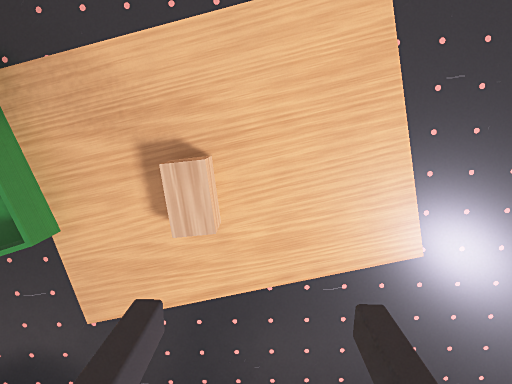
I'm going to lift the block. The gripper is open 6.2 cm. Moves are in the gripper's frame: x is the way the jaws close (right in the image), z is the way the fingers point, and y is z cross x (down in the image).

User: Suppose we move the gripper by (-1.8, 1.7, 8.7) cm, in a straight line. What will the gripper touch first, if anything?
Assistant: Nothing

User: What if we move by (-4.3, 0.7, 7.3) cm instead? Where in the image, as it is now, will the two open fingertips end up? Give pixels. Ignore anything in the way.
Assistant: (132, 245) and (238, 247)

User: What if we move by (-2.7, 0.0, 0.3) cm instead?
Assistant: (86, 309) and (269, 313)
